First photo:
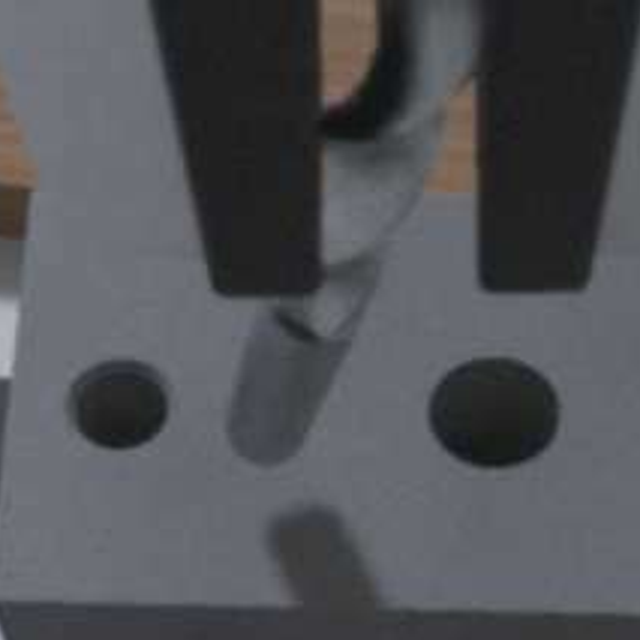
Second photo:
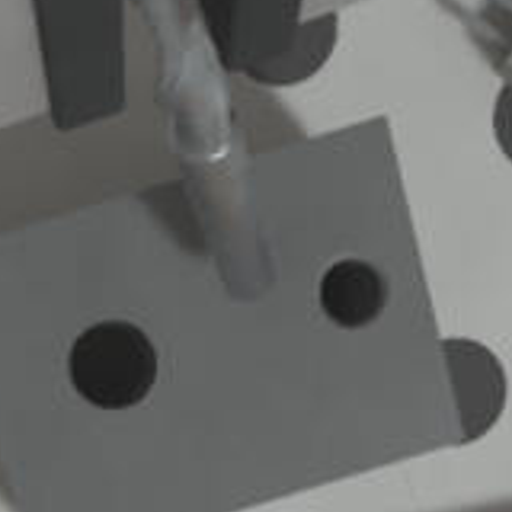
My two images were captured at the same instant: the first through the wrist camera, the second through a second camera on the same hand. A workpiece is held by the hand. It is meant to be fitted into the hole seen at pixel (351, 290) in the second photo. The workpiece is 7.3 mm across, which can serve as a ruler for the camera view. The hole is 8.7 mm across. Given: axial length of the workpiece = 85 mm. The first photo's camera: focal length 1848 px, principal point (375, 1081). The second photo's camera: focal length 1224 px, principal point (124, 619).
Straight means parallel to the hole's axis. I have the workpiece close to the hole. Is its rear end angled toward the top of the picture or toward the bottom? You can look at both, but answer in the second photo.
Top
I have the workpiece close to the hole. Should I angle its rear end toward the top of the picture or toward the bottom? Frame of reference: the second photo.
Bottom
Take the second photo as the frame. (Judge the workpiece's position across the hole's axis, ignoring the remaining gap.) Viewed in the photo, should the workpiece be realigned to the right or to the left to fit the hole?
Right
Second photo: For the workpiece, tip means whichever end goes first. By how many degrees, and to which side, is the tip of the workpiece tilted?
16° to the right
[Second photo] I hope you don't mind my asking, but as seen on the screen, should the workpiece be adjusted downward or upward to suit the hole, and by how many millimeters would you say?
Downward, 1.4 mm
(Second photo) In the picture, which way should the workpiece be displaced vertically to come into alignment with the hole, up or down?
Down
